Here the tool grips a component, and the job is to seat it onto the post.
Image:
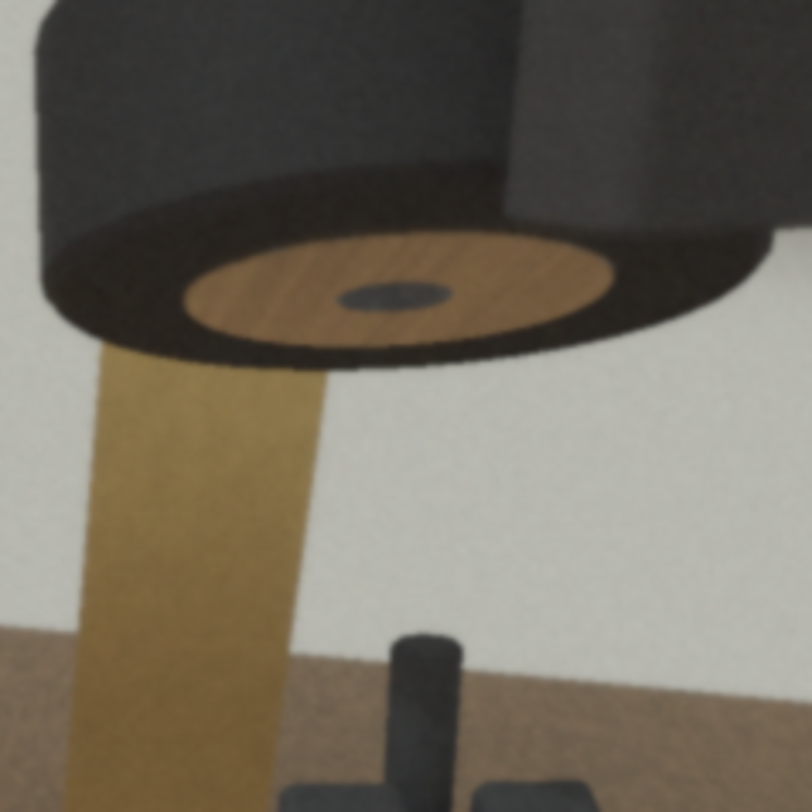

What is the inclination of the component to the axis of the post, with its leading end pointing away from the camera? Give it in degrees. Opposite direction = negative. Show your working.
If it were straight, the component would be seen about 88° from end-on
It's seen about 104° from end-on
Its rear end leans 104 - 88 = 16° farther from the camera, so its leading end points closer to the camera
Final answer: -16
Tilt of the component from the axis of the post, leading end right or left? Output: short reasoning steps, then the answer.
Leading end at [394, 297]
10 mm back along its center line: [394, 128]
If it were straight, that would be at [402, 117]
The difference has a component of 8.6 px left
At about 16.65 px/mm, that's 8.6 / 16.65 = 0.5 mm
Its rear end leans asin(0.5 / 10) = 3° that way, so its leading end points right
Final answer: right
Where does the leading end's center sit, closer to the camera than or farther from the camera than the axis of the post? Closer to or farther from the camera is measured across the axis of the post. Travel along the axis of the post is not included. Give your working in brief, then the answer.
Leading end at [394, 297], post at [427, 640]
Gap along the axis ≈ 25.3 mm
Pushed straight on, it lands at [376, 690]
Its miss has a component of 51.2 px closer to the camera
Scale that way ≈ 3.56 px/mm
Offset = 51.2 / 3.56 = 14.4 mm
Final answer: closer
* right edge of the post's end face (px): [457, 641]
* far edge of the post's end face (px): [427, 633]
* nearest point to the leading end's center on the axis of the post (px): [448, 288]
